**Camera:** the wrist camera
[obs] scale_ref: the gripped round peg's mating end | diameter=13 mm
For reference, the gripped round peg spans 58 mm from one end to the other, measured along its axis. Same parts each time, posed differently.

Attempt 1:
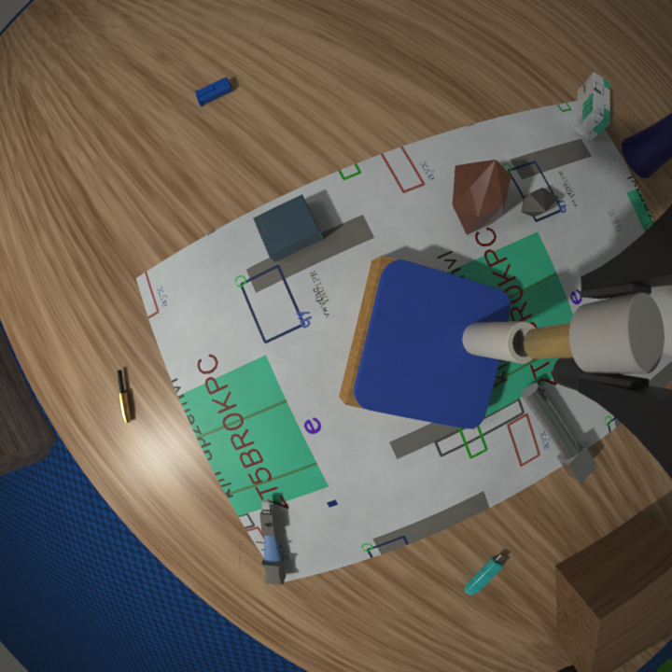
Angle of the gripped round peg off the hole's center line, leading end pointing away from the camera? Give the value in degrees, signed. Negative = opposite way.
-4

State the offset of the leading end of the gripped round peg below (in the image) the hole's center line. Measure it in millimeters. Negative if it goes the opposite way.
0.1
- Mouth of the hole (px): [524, 342]

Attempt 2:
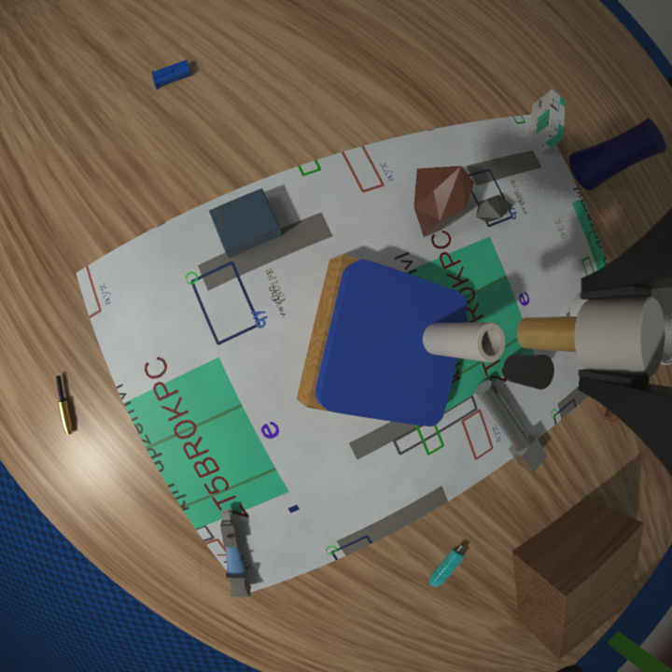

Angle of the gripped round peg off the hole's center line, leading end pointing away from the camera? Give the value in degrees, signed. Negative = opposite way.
0

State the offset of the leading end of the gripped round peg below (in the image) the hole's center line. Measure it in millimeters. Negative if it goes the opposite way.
-5.1
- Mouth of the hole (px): [491, 342]

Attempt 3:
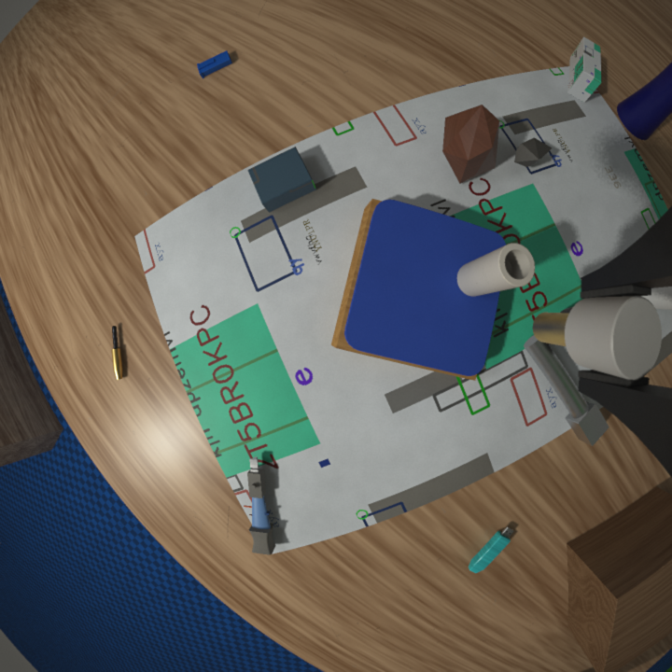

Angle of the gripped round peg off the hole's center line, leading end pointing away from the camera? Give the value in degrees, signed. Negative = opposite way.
5

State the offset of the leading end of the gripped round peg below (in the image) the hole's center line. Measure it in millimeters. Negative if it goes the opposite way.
28.6
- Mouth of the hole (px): [517, 264]

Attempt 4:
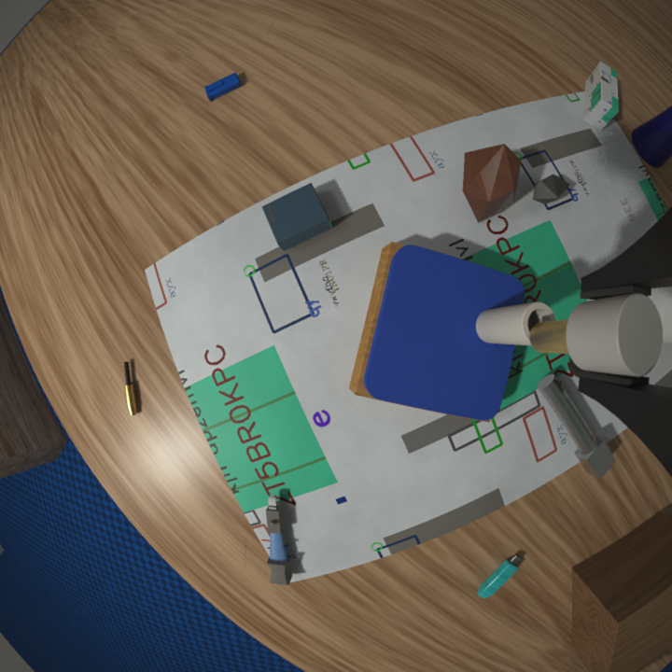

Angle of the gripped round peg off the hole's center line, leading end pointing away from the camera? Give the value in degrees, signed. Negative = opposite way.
1

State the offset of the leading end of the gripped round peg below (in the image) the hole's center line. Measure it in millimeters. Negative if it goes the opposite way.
5.8
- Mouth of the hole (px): [539, 323]

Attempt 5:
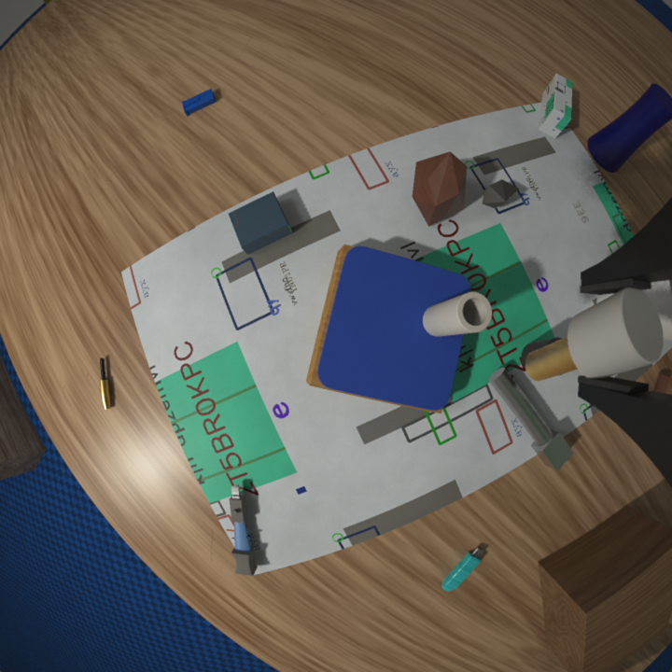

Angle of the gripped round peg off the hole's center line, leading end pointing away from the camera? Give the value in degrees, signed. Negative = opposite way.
-3

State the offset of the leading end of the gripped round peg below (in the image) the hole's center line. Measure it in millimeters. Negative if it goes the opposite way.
26.0
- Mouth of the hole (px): [475, 311]
